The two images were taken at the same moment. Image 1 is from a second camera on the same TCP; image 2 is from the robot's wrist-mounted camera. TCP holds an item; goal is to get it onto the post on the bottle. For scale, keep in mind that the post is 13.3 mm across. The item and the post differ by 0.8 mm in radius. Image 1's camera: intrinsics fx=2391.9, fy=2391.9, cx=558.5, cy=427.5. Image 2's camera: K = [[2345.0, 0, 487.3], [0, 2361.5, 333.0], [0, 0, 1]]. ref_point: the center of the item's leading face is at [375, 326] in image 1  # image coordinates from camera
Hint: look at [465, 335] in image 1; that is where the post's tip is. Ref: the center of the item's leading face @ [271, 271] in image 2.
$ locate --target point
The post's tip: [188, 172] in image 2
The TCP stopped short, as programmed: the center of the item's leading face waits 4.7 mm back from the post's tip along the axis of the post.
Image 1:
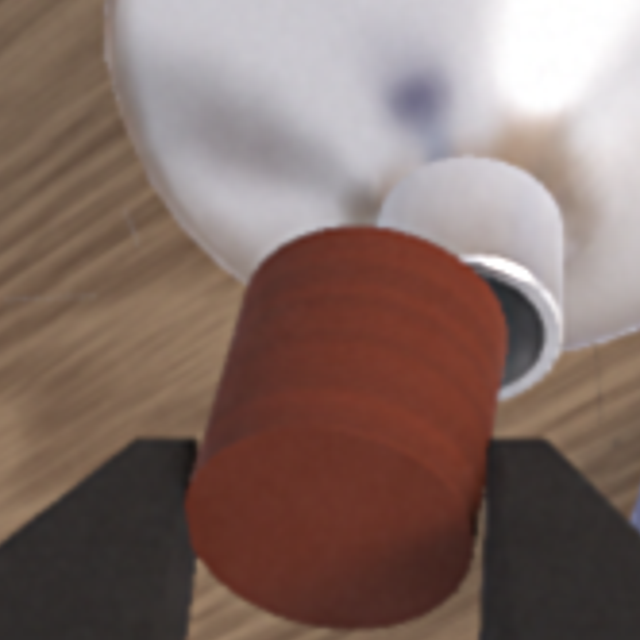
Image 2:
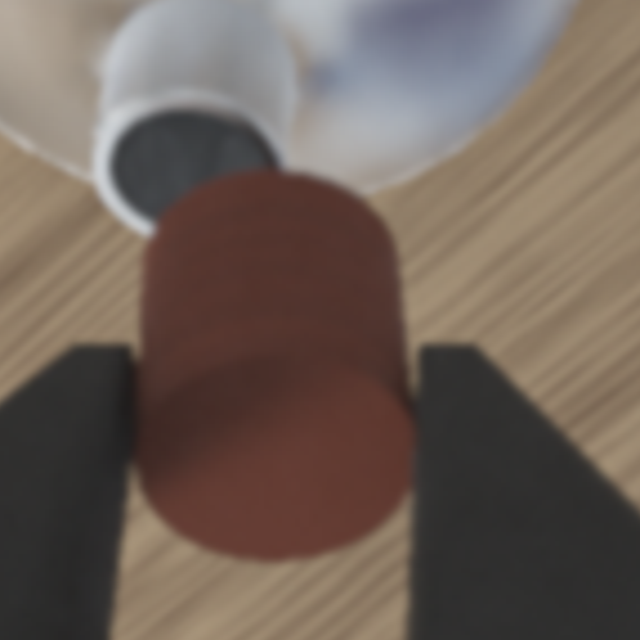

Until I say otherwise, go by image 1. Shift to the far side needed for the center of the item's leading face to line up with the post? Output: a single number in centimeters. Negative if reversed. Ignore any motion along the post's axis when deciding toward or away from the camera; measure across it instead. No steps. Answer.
+0.4
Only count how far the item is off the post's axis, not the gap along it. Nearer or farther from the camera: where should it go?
farther
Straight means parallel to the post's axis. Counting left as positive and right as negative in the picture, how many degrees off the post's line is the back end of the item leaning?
5°
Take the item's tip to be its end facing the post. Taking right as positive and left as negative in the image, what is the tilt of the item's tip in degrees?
5°
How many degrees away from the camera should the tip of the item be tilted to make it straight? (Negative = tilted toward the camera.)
2°
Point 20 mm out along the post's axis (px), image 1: [456, 542]
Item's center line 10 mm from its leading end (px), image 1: [351, 432]
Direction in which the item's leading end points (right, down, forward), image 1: [0.09, -0.69, 0.72]
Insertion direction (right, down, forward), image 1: [0.00, -0.67, 0.74]
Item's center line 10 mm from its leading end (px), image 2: [274, 368]
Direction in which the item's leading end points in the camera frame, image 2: [-0.09, -0.65, 0.76]
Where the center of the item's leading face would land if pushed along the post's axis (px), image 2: [275, 226]
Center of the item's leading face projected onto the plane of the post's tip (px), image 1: [379, 281]
